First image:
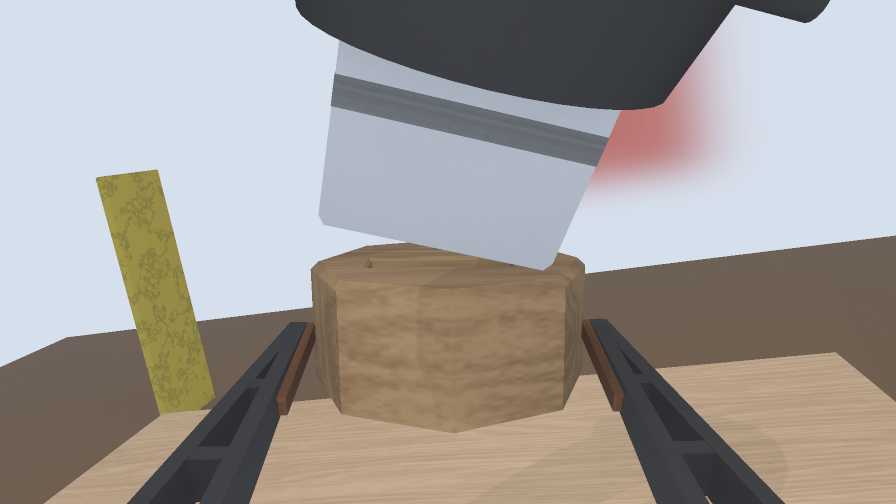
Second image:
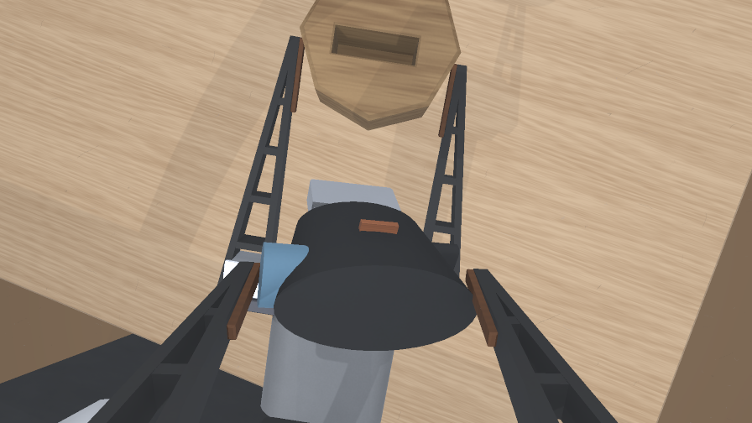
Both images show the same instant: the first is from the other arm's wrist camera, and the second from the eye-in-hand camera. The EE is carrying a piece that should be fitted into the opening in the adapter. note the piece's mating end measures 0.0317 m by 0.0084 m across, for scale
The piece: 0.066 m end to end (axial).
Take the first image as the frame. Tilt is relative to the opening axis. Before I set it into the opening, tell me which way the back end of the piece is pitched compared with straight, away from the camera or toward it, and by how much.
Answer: Toward the camera by 30°
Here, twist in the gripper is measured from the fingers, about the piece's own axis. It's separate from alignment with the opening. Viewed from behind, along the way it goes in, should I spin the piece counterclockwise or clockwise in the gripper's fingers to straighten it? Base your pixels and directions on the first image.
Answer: counterclockwise
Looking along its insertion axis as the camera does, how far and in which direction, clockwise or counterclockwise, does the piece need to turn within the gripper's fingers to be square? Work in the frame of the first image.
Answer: It needs to turn 10° counterclockwise in the fingers.
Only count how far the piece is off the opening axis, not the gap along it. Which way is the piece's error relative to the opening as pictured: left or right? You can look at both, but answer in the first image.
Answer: Left
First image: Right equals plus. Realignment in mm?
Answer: 1 mm
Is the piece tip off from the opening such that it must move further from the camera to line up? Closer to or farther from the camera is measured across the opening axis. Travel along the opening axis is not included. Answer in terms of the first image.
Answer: Yes
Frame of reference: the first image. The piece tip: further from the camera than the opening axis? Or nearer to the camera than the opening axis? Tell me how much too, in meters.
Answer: Nearer, 0.062 m
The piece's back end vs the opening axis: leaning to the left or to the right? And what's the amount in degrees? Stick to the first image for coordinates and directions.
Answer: Right, 13 degrees
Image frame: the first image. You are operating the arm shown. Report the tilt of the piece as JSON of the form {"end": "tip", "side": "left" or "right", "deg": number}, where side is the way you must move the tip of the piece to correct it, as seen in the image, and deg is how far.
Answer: {"end": "tip", "side": "right", "deg": 13}
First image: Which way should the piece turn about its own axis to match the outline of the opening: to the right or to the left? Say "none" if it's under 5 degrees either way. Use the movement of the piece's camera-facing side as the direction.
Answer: none
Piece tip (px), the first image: [437, 230]
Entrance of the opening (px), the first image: [441, 261]
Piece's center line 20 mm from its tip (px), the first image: [473, 100]
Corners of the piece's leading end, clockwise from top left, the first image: [334, 191], [539, 234], [543, 270], [323, 224]
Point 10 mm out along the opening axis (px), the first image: [440, 220]
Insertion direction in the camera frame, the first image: [0.01, 0.98, 0.17]
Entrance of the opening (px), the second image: [375, 44]
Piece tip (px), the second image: [349, 192]
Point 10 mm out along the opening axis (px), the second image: [376, 36]
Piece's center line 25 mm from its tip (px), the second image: [358, 228]
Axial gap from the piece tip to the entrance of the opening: 0.016 m
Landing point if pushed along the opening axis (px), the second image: [350, 193]
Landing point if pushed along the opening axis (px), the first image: [438, 343]
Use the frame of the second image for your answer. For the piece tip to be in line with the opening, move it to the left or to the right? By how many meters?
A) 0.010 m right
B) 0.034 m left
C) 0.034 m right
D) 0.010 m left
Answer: A
